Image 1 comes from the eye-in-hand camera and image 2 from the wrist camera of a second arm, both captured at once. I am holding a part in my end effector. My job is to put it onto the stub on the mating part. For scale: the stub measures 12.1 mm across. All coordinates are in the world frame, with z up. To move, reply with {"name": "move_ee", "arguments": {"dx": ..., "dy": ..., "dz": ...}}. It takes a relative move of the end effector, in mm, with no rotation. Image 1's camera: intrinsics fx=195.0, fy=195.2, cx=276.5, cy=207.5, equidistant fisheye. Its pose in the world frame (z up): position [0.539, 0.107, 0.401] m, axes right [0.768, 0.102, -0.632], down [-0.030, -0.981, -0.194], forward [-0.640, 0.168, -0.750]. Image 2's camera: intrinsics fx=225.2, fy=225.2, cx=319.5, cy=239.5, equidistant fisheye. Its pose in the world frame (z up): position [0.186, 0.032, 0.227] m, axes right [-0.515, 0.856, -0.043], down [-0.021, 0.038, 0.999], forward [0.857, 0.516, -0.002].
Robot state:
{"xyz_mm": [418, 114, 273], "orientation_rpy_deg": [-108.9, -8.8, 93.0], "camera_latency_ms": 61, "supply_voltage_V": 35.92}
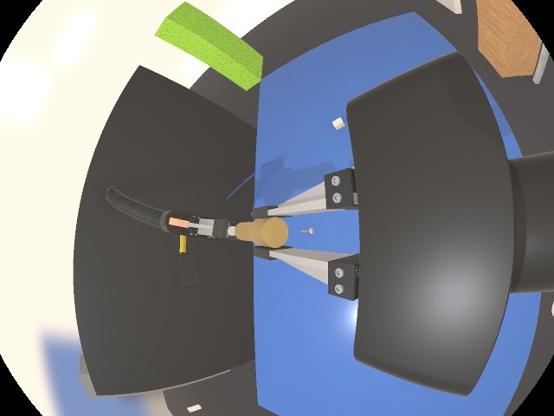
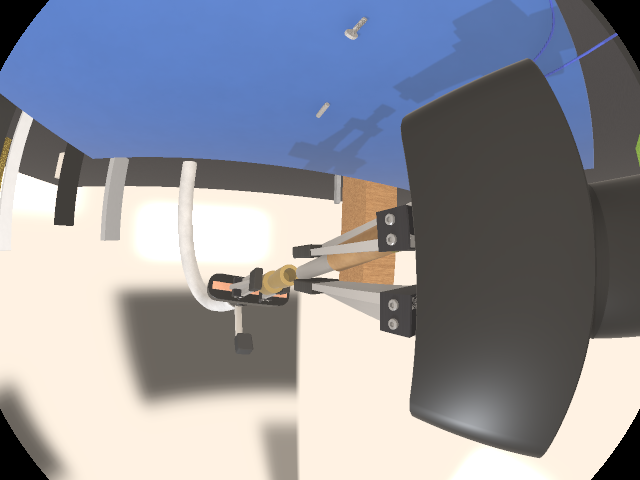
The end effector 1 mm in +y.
{"name": "move_ee", "arguments": {"dx": 0, "dy": 1, "dz": 0}}

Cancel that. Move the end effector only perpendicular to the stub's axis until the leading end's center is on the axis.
{"name": "move_ee", "arguments": {"dx": -1, "dy": 0, "dz": 3}}

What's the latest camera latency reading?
61 ms
